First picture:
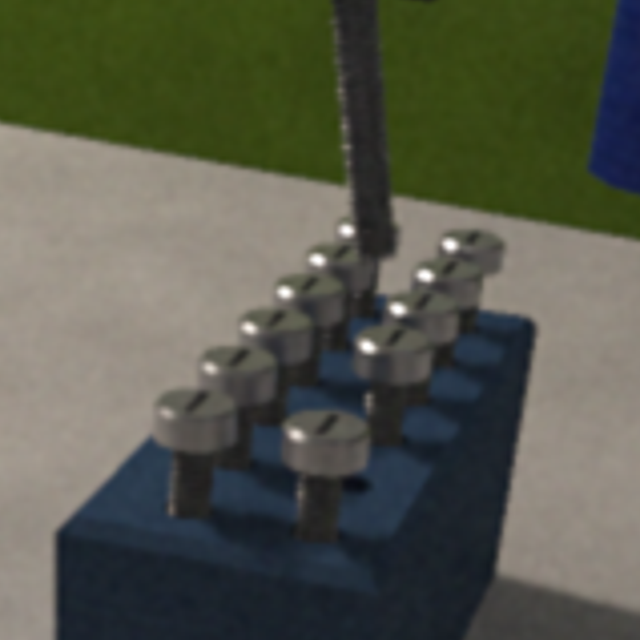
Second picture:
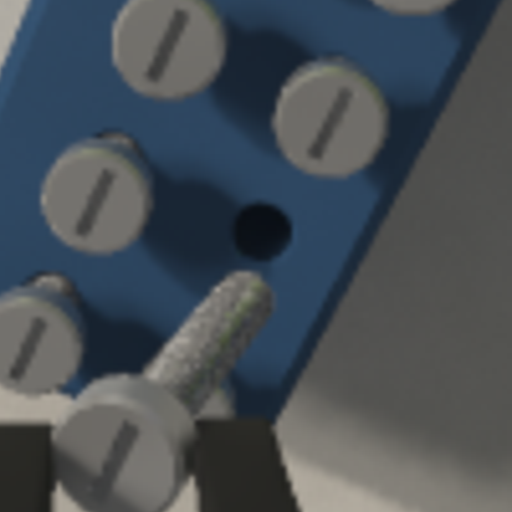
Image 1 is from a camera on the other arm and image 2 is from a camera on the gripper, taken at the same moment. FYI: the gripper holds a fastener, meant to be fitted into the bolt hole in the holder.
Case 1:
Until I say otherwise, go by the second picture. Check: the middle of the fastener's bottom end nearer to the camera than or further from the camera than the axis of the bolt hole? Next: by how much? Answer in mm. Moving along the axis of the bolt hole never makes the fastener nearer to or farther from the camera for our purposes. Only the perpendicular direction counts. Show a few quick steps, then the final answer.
The second picture: tip at (246, 299), bolt hole at (262, 233)
The first picture: tip at (374, 254), bolt hole at (351, 482)
Let g be the gap along the axis, d the offset away from the second picture's camera, and s the offset to the right in the second picture
s ≈ -0.2 mm
In the second picture it looks 6.4 mm out along the axis: 0.31 g + 0.95 d = 6.4
In the first picture it looks 29.9 mm out along the axis: 0.92 g - 0.39 d + 0.01 s = 29.9
Solving: g = 31.1 mm, d = -3.4 mm
Answer: 3.4 mm nearer
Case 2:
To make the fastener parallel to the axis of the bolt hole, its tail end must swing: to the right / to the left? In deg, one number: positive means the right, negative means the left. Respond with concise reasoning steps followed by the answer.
Tip at (246, 299)
30 mm back along its center line: (150, 418)
If it were straight, that would be at (219, 421)
The difference has a component of 69.0 px to the left
At about 12.06 px/mm, that's 69.0 / 12.06 = 5.7 mm
Its tail end leans asin(5.7 / 30) = 11° that way, so its tip points to the right
Answer: 11
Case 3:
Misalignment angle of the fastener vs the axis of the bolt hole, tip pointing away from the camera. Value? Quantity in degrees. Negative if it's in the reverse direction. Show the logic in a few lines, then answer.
Tip at (246, 299)
30 mm back along its center line: (150, 418)
If it were straight, that would be at (219, 421)
The difference has a component of 14.3 px further from the camera
At about 11.03 px/mm, that's 14.3 / 11.03 = 1.3 mm
Its tail end leans asin(1.3 / 30) = 2° that way, so its tip points nearer to the camera
Answer: -2
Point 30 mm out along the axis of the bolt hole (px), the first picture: (375, 269)
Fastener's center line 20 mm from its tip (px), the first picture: (362, 96)
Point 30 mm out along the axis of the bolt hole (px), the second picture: (242, 327)
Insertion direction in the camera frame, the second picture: [0.12, -0.41, 0.90]
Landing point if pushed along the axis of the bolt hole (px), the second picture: (266, 204)
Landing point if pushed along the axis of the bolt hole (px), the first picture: (350, 472)
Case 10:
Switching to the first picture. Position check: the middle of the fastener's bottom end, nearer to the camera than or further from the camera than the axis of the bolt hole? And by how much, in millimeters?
3.4 mm further
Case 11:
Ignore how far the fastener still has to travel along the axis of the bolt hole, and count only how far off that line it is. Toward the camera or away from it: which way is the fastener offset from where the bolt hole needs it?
Away
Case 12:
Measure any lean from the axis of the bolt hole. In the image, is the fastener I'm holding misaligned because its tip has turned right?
Yes
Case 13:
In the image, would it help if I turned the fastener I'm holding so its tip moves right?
No
